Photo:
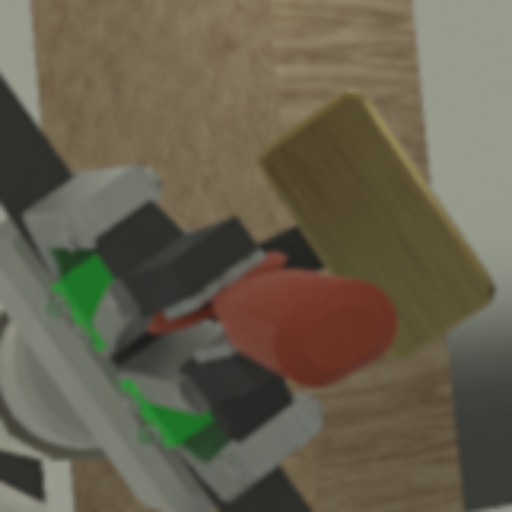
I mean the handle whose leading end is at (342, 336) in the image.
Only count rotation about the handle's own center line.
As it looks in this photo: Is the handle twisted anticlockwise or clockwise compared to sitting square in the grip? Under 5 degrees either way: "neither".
Clockwise
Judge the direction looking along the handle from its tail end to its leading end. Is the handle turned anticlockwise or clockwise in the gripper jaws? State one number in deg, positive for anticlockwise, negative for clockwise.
6
